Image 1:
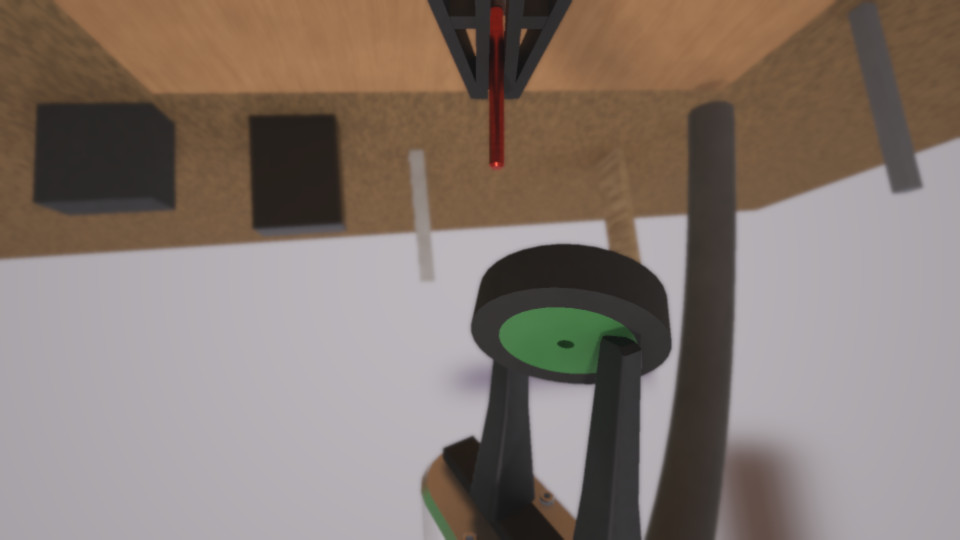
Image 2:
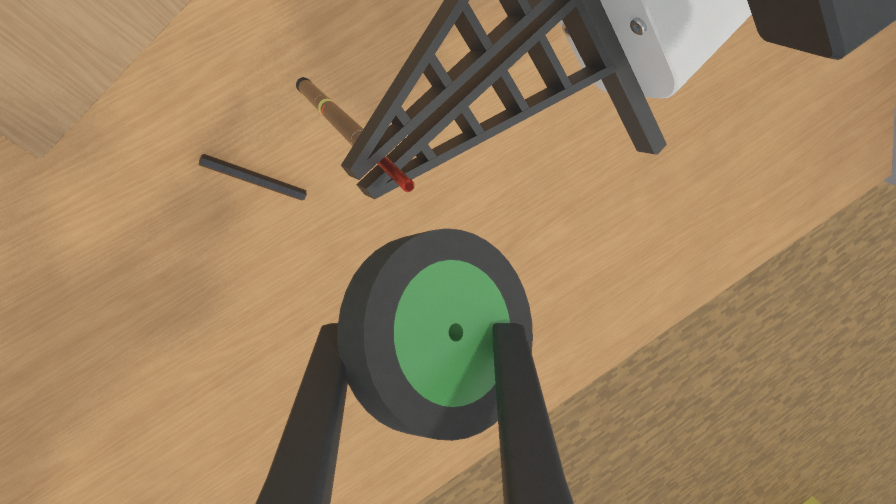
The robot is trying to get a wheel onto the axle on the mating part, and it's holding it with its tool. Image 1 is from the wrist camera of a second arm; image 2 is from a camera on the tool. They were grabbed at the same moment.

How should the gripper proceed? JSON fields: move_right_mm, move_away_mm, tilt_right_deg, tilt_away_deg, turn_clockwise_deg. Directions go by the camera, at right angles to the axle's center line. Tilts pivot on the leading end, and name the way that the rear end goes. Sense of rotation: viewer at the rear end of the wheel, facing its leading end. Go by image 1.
{"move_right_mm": -14.6, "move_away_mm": -20.0, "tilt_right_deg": 6, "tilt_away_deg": 31, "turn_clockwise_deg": 0}
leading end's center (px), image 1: (568, 301)
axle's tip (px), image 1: (496, 167)
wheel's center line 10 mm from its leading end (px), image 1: (566, 339)
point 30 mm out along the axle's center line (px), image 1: (497, 322)
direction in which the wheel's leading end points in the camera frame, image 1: [0.18, -0.79, 0.59]
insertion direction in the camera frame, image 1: [0.00, -0.99, 0.12]
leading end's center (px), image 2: (424, 333)
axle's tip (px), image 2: (409, 186)
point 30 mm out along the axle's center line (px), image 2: (456, 232)
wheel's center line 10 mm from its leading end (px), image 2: (452, 332)
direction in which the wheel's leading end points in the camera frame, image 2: [-0.59, 0.11, 0.80]
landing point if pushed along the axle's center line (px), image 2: (390, 283)
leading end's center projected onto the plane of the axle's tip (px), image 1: (565, 194)

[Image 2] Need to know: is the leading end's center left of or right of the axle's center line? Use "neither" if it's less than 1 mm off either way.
left

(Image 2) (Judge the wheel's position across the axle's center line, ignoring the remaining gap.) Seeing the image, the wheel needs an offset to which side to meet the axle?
The right

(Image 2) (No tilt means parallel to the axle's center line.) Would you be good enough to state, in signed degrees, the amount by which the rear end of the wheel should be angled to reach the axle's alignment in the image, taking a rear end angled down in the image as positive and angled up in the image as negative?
+25°

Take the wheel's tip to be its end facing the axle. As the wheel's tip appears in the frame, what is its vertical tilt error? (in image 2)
Tip tilted down
